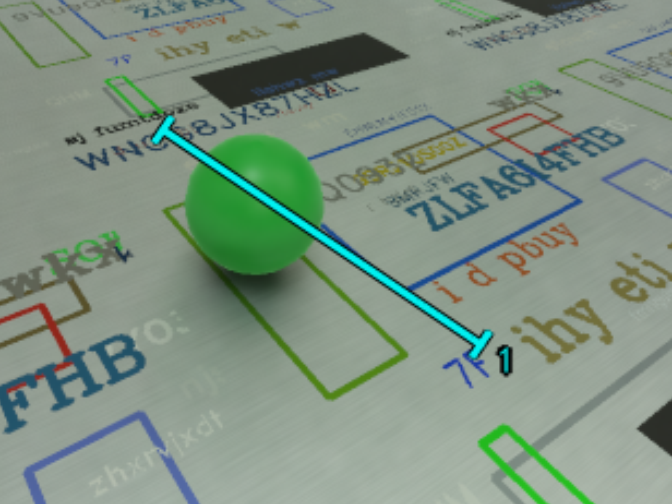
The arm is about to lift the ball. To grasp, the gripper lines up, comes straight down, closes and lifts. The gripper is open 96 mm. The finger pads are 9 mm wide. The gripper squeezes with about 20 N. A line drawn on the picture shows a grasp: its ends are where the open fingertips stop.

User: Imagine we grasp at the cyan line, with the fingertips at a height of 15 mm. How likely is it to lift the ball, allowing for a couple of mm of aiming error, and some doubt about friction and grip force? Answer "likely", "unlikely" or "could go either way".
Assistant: likely
